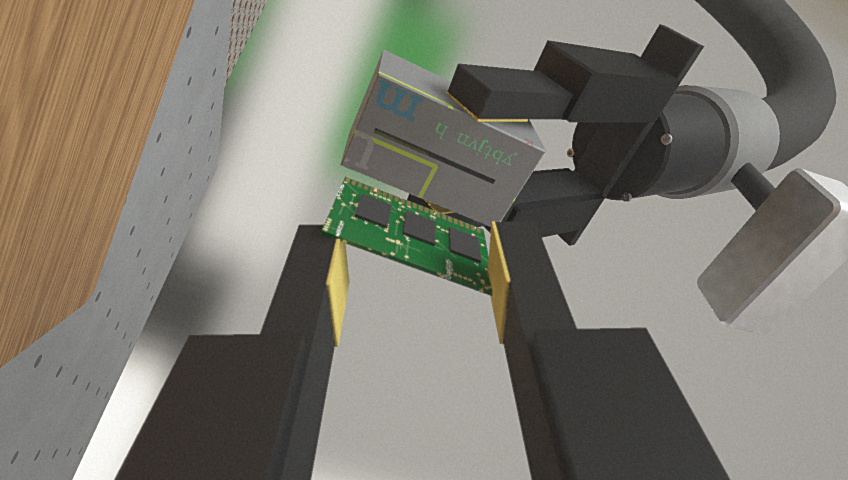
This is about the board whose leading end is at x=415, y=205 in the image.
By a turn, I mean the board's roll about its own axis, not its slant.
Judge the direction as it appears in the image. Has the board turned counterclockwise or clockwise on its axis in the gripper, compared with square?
clockwise

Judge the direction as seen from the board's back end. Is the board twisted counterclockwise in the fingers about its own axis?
no

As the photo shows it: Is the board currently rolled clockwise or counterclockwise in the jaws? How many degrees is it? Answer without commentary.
23 degrees clockwise

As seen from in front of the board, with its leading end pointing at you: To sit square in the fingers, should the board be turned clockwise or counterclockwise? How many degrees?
23 degrees clockwise

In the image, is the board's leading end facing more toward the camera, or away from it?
away
